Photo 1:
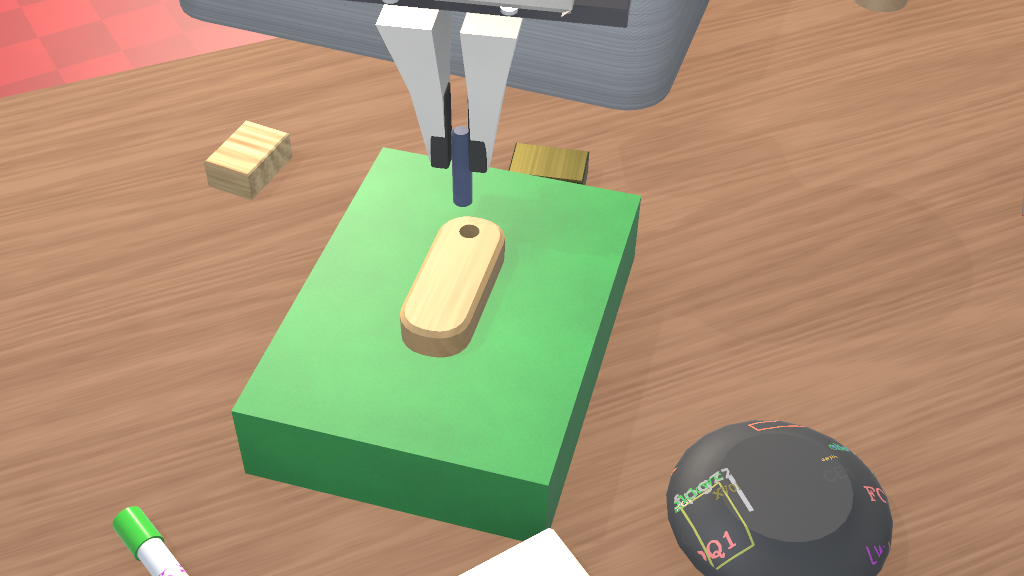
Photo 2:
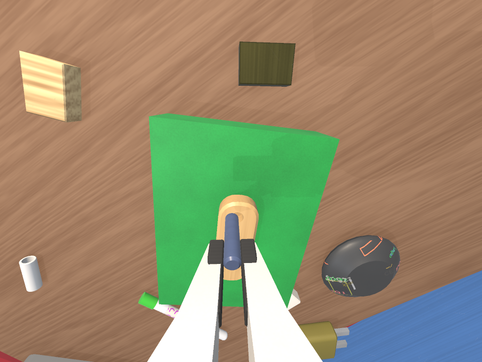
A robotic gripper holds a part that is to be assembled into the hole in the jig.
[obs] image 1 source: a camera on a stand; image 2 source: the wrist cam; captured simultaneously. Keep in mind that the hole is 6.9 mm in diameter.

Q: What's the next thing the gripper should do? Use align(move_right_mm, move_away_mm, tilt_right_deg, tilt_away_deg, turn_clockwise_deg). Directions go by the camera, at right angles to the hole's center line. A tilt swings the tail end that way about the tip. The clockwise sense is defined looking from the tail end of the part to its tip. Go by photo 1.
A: align(2.0, -5.6, 0, 0, 0)
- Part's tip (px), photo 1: x=462, y=202
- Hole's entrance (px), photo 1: x=469, y=231
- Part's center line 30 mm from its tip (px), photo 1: x=461, y=131
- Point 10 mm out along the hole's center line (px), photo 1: x=469, y=208
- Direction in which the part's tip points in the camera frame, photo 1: [-0.01, 0.71, 0.71]
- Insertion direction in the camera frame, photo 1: [-0.01, 0.71, 0.70]
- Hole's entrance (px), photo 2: x=237, y=217
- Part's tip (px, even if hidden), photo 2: x=231, y=217
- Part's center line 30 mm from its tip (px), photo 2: x=232, y=264
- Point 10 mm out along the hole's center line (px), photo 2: x=238, y=228
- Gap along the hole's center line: 8 mm
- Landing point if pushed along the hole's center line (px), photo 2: x=231, y=209
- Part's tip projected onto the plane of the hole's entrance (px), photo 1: x=463, y=220
